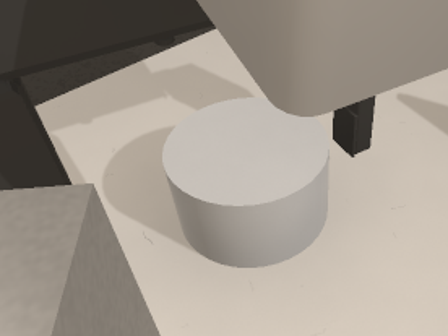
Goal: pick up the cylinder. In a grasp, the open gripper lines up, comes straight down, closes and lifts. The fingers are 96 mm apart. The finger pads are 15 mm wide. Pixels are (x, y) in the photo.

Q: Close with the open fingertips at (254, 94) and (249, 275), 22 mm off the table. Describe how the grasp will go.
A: It's held firmly, and lifts cleanly.
